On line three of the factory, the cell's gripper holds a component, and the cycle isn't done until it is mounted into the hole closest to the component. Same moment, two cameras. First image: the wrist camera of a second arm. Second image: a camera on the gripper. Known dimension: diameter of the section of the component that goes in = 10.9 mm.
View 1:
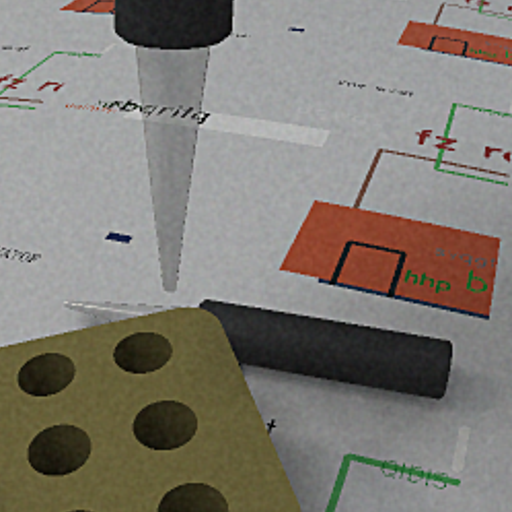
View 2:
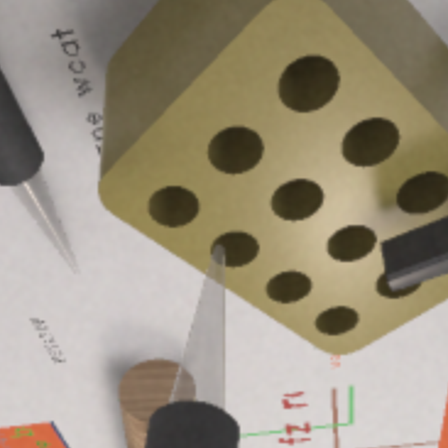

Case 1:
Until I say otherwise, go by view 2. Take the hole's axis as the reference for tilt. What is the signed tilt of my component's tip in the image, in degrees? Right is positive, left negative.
7°
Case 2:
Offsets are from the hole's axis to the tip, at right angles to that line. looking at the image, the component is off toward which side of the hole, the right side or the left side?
the left side
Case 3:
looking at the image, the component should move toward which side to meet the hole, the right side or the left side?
the right side
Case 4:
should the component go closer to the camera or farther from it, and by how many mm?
farther from the camera, 1.6 mm
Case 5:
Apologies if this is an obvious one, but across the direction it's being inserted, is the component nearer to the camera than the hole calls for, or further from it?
nearer
